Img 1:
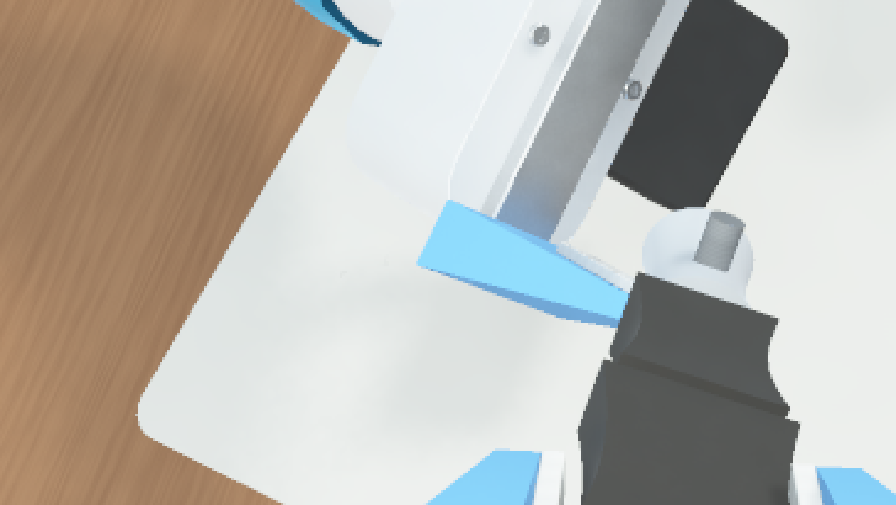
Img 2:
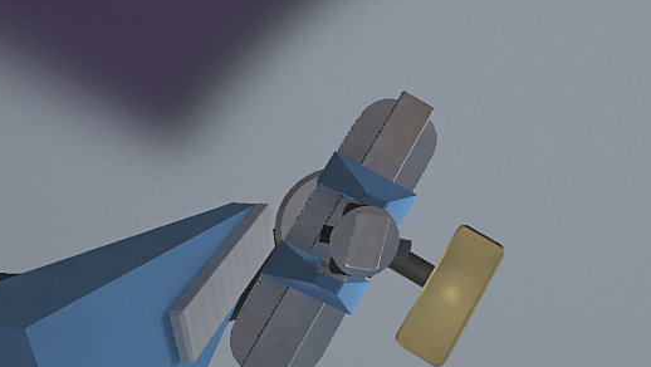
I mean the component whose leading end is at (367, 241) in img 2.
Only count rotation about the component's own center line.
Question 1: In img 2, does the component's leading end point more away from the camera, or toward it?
Toward
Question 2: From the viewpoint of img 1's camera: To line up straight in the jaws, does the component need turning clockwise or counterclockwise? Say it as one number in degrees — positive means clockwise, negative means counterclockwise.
-15
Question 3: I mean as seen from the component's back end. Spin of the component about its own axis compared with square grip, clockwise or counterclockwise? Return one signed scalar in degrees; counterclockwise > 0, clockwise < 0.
-15
